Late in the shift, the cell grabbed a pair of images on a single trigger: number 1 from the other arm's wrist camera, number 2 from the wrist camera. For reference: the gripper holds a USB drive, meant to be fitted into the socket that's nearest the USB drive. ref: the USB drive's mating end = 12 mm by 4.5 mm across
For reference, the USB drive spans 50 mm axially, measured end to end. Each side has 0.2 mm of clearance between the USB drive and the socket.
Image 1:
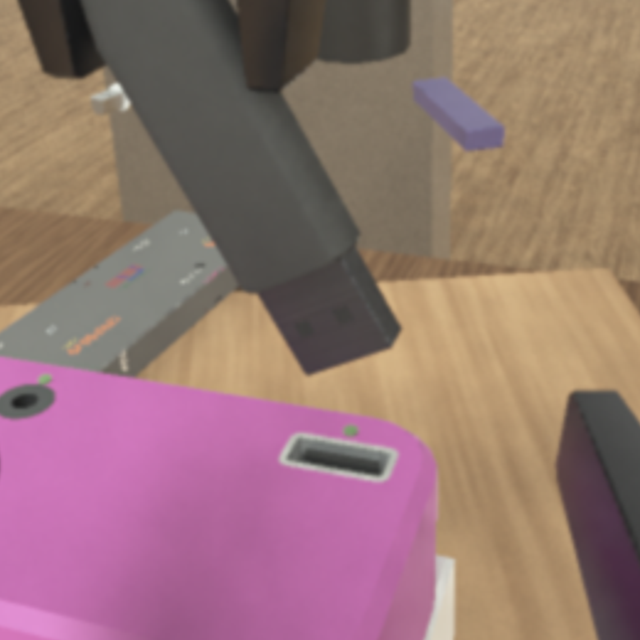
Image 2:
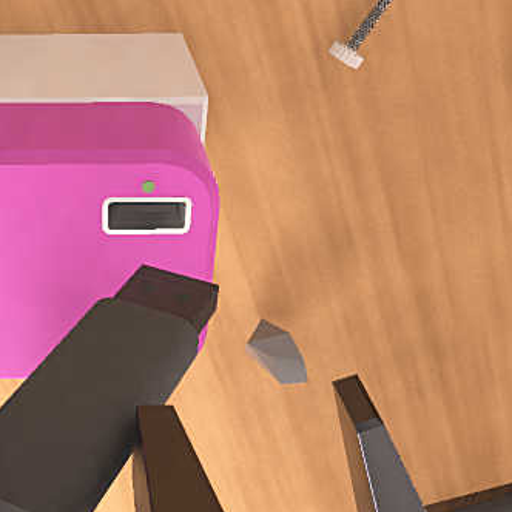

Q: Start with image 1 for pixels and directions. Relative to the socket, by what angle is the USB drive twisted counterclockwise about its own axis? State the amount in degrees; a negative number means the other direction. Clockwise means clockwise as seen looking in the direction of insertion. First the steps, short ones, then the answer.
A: Across its leading end, its midline runs from (312, 367) to (398, 338)
Matched to the socket, that would run from (311, 368) to (398, 338)
So it's rolled about 1° clockwise
=> -1
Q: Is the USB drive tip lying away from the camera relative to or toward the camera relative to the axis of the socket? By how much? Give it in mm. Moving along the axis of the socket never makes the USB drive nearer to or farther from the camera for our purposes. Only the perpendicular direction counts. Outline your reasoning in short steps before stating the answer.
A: Image 1: leading end at (354, 353), socket at (338, 456)
Image 2: leading end at (178, 286), socket at (146, 215)
Let g be the gap along the axis, d the offset away from image 1's camera, and s the offset to the right in image 1
s ≈ 2.3 mm
In image 1 it looks 11.5 mm out along the axis: 0.79 g + 0.61 d - 0.01 s = 11.5
In image 2 it looks 11.0 mm out along the axis: 0.48 g - 0.87 d - 0.1 s = 11.0
Solving: g = 17.2 mm, d = -3.4 mm
=> Toward, 3.4 mm
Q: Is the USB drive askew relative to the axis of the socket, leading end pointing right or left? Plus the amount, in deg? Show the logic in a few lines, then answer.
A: Leading end at (354, 353)
30 mm back along its center line: (222, 127)
If it were straight, that would be at (345, 104)
The difference has a component of 127.0 px left
At about 9.45 px/mm, that's 127.0 / 9.45 = 13.4 mm
Its rear end leans asin(13.4 / 30) = 27° that way, so its leading end points right
=> Right, 27°
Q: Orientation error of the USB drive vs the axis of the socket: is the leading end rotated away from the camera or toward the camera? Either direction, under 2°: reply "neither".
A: Toward
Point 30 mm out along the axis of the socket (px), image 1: (329, 240)
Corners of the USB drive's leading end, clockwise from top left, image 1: (318, 357), (403, 328), (393, 349), (305, 378)
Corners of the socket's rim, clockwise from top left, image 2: (108, 202), (186, 201), (184, 229), (107, 229)
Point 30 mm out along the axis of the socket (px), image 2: (166, 323)
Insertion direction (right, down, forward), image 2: [0.00, -0.53, 0.85]
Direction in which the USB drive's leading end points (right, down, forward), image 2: [0.48, -0.46, 0.75]
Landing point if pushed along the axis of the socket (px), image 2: (166, 229)
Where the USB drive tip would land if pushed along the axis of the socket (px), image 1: (358, 474)
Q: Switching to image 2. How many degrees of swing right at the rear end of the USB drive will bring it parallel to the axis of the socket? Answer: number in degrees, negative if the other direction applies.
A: 27
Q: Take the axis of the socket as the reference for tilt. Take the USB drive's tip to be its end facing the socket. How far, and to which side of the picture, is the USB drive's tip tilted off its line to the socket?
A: 27° to the right
